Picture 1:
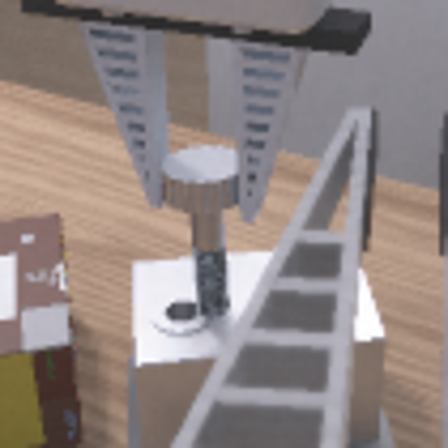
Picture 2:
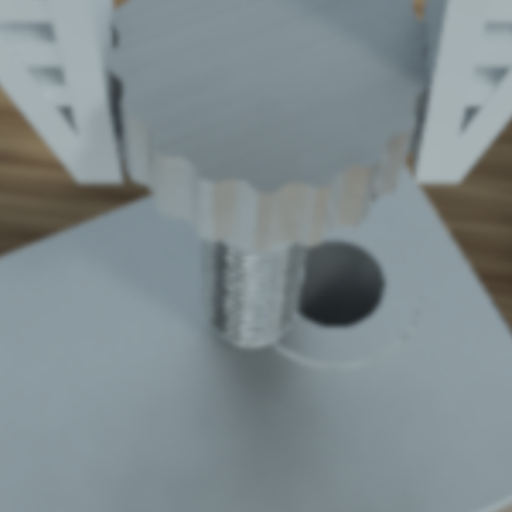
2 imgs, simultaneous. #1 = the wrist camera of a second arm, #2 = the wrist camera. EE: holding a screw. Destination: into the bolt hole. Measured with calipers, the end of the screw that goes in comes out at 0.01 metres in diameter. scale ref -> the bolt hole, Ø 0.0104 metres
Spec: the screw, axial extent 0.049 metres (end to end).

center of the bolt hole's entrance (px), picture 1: (182, 311)
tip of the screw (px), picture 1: (213, 309)
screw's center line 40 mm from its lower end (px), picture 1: (205, 191)
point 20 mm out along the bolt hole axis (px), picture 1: (179, 257)
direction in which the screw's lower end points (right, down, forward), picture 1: [-0.01, 0.91, 0.41]
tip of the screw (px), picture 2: (250, 304)
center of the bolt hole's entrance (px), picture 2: (335, 283)
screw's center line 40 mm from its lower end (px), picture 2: (266, 108)
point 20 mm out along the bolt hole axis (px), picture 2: (339, 182)
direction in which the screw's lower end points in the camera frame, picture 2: [-0.04, 0.43, 0.90]
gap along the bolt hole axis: 0.6 mm
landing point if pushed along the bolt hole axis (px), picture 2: (250, 307)
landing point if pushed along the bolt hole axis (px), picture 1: (213, 311)
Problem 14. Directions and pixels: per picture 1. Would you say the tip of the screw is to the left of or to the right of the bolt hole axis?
right
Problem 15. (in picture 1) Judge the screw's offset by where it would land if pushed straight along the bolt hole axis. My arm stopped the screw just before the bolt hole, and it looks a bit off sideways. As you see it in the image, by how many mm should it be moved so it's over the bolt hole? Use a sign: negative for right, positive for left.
+9.2 mm
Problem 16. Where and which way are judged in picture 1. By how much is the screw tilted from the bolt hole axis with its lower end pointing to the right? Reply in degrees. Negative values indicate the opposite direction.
1
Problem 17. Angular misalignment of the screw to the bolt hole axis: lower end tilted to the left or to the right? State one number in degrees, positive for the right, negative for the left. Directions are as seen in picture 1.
1
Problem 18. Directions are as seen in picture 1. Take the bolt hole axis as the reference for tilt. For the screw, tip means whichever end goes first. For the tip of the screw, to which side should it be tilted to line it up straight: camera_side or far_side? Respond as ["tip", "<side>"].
["tip", "far_side"]
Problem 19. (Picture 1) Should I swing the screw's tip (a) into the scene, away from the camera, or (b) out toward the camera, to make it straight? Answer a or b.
a
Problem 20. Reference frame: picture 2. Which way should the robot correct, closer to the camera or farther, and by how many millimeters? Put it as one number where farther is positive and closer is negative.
+2.7 mm
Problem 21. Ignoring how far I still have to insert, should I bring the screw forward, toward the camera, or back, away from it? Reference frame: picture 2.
I should bring it back.
